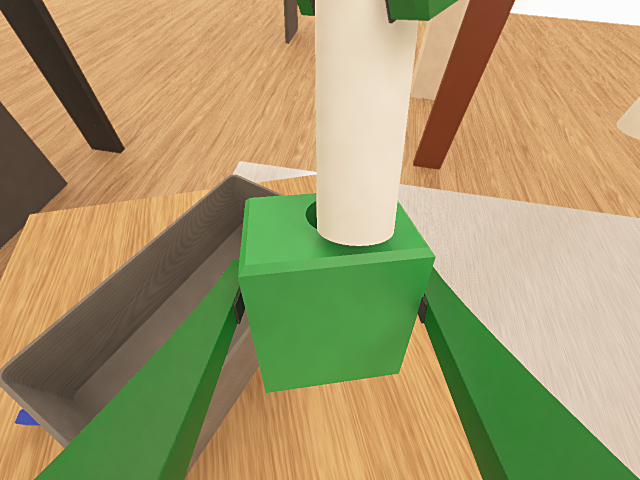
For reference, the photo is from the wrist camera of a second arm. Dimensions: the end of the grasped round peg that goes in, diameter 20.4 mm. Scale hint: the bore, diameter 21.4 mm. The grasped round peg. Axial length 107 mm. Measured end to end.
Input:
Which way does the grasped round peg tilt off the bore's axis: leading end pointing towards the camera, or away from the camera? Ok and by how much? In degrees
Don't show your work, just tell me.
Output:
Towards, 11°
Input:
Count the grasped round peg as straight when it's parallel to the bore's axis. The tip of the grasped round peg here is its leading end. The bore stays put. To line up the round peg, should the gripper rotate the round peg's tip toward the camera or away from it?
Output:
Rotate the tip 11° away from the camera.
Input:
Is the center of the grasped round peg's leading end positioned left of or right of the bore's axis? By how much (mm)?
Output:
Right, 4.4 mm
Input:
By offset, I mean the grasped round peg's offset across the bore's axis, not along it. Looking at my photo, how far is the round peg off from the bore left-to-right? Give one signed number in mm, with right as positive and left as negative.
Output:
+4.4 mm
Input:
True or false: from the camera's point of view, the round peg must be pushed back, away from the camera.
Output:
True
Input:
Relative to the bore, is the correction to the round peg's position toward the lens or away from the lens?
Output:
Away from the lens
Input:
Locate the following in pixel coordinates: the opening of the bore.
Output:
(340, 213)
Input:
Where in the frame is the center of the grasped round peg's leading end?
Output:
(354, 227)
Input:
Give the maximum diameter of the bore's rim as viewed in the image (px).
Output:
70 px
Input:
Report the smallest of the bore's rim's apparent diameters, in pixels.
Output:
39 px
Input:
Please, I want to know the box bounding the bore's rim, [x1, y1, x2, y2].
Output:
[305, 196, 375, 235]
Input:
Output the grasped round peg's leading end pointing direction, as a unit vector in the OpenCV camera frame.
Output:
[0.00, 0.90, 0.44]
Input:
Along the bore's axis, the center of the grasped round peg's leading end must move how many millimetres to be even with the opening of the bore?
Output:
3.7 mm
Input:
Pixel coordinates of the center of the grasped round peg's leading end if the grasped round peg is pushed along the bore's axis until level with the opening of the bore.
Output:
(354, 238)
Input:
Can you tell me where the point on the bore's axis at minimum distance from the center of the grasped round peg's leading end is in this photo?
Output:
(340, 203)
